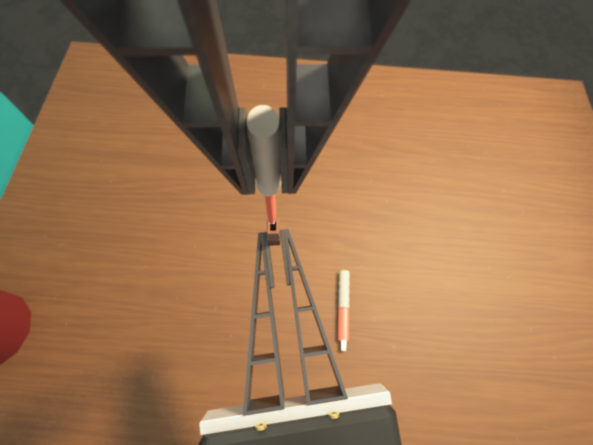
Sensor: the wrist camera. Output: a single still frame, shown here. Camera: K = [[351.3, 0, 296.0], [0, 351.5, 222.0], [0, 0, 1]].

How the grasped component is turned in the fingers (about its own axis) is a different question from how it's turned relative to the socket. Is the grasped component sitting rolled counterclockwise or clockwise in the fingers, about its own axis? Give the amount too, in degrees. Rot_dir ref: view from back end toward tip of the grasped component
0°
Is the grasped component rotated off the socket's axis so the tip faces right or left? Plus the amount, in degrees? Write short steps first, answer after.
Tip at (272, 219)
50 mm back along its center line: (267, 170)
If it were straight, that would be at (265, 170)
The difference has a component of 1.7 px right
At about 3.0 px/mm, that's 1.7 / 3.0 = 0.6 mm
Its back end leans asin(0.6 / 50) = 1° that way, so its tip points left
=> left, 1°
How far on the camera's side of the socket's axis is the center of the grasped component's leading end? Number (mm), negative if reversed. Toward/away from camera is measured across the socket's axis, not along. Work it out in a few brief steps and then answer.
Tip at (272, 219), socket at (272, 226)
Gap along the axis ≈ 7.2 mm
Pushed straight in, it lands at (272, 224)
Its miss has a component of 1.9 px away from the camera
Scale that way ≈ 1.95 px/mm
Offset = 1.9 / 1.95 = 1.0 mm
=> -1.0
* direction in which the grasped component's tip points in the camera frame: [-0.04, 0.32, 0.95]
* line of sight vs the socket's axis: 18°
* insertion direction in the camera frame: [-0.02, 0.32, 0.95]
